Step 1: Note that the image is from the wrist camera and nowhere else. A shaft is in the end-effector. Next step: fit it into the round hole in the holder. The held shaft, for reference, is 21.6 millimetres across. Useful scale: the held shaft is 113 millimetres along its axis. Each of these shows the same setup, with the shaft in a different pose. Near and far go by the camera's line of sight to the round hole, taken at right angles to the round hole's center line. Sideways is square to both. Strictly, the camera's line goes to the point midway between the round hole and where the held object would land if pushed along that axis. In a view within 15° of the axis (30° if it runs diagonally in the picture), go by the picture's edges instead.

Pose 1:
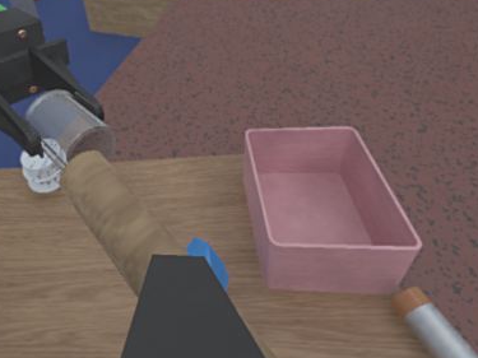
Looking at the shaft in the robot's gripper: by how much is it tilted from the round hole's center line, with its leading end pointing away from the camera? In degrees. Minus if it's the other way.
-10
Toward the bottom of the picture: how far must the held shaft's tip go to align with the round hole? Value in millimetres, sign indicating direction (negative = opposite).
-8
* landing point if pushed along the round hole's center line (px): x=74, y=163
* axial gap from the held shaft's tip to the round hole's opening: 3 mm

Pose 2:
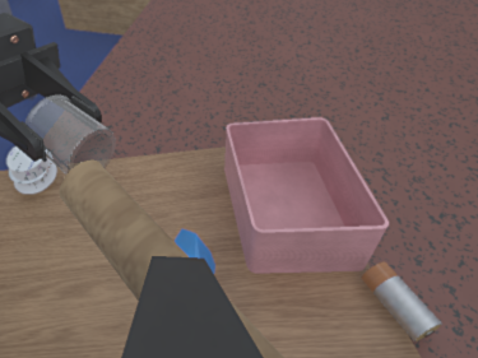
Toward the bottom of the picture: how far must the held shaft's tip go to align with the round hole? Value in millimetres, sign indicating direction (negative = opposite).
-11
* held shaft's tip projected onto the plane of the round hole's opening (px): x=71, y=171
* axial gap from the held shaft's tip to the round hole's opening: 6 mm
